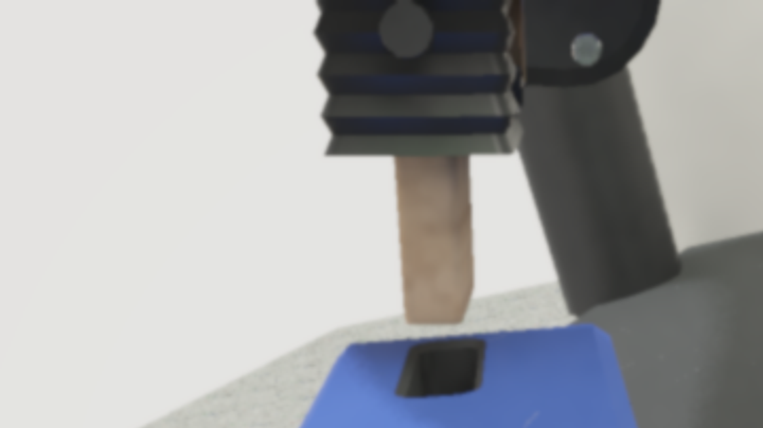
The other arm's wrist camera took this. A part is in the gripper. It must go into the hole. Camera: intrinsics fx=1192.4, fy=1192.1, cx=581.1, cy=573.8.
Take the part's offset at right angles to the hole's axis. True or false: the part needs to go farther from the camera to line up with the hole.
False

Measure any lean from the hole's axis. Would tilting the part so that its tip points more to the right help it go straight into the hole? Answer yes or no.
yes
